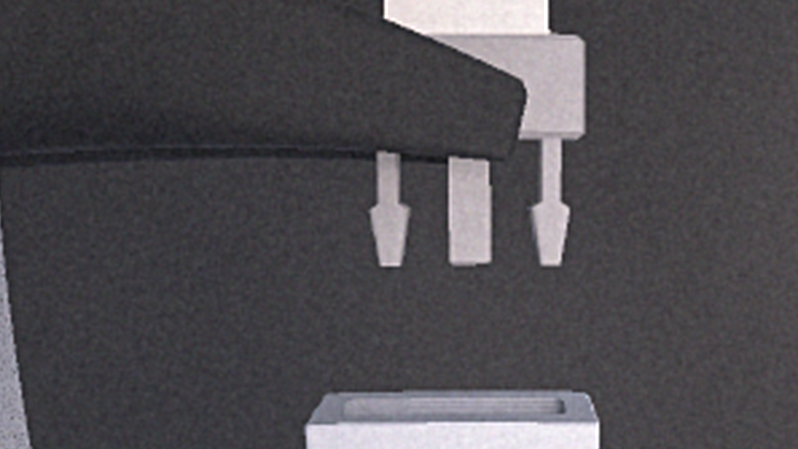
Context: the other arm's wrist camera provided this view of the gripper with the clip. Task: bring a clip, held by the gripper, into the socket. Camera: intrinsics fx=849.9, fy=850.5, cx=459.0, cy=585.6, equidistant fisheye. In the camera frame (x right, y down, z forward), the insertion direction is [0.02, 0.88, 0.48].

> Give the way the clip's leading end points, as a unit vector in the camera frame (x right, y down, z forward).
[0.01, 0.89, 0.46]
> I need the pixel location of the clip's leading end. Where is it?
(470, 262)
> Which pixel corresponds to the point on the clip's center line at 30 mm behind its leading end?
(467, 66)
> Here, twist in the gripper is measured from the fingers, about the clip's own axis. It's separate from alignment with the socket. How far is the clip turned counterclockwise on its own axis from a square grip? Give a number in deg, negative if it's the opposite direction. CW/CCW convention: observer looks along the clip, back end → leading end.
-15
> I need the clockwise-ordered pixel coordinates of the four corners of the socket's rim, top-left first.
(347, 399), (563, 398), (567, 414), (337, 415)
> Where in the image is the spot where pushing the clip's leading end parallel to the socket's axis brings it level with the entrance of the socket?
(471, 374)
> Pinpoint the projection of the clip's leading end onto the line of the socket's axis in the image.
(450, 278)
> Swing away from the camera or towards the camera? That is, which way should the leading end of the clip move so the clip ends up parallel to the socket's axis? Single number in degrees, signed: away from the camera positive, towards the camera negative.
1
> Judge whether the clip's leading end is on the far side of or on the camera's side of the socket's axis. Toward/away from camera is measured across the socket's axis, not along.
Far side
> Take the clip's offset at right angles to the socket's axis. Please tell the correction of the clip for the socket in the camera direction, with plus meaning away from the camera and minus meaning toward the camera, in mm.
-17 mm
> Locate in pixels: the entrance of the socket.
(453, 406)
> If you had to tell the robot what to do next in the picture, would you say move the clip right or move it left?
I'd say move it left.
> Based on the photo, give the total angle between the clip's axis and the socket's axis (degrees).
1°
